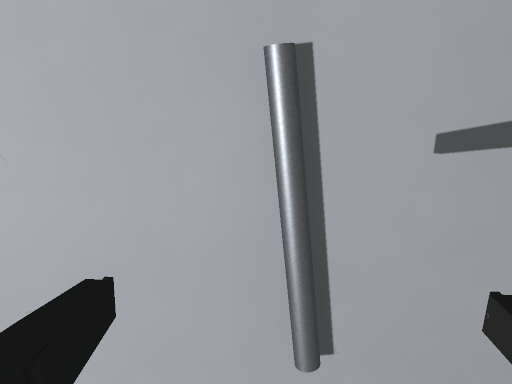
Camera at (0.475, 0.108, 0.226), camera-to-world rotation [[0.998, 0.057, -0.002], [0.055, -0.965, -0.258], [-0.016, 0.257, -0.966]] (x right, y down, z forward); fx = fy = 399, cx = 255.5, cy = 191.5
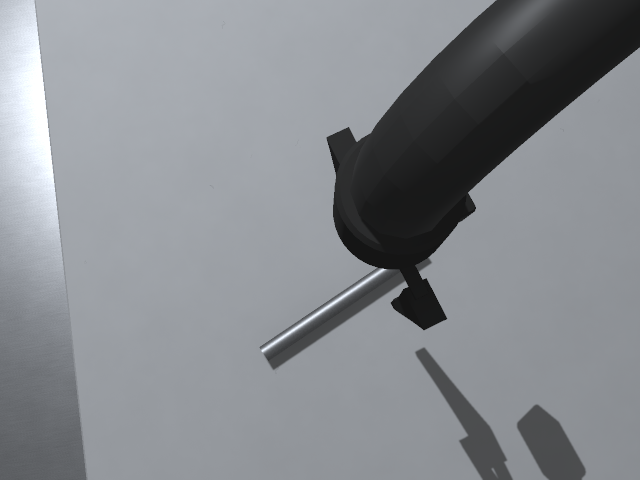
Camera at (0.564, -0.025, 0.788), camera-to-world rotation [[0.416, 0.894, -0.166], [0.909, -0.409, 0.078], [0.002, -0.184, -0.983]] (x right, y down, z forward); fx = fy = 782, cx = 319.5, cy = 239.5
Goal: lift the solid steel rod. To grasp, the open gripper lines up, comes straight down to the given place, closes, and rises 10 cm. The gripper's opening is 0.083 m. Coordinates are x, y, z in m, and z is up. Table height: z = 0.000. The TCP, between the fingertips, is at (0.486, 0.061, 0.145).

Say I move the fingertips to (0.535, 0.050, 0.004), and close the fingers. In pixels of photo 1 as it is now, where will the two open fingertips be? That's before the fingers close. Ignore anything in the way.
(289, 192) and (434, 197)

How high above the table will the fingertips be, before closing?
0.004 m

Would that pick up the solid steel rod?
No

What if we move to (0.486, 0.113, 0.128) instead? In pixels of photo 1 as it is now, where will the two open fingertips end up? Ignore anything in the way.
(134, 57) and (489, 69)

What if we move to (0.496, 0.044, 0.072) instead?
(204, 243) and (405, 250)
